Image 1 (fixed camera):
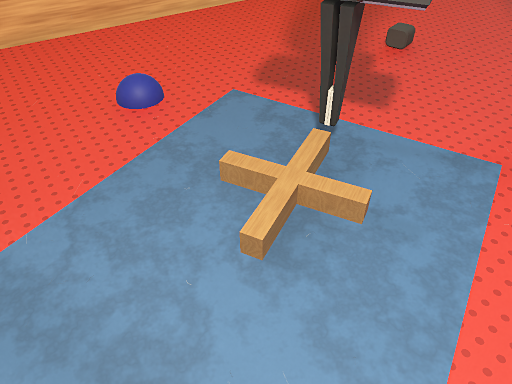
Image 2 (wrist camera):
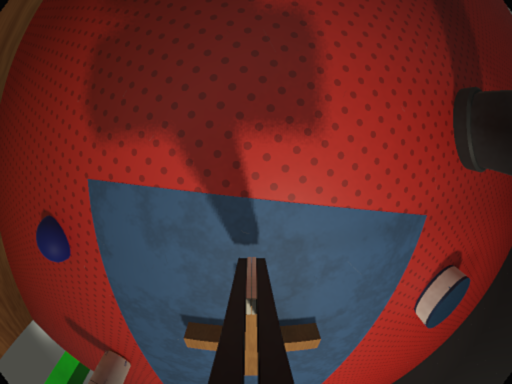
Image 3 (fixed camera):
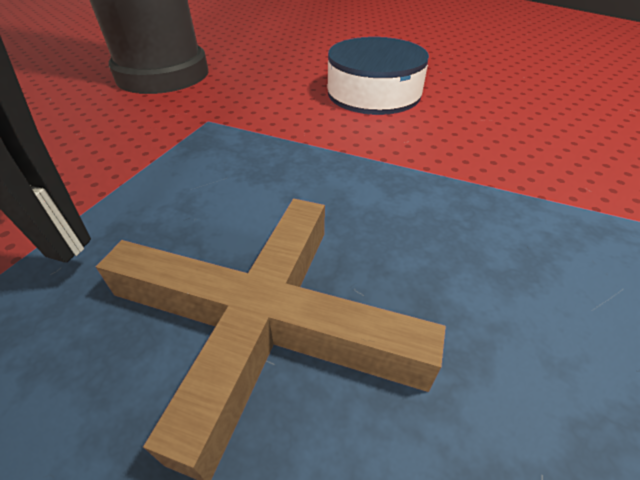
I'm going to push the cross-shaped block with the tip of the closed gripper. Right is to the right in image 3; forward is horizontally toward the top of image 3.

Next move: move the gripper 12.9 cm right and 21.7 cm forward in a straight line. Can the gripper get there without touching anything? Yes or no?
No
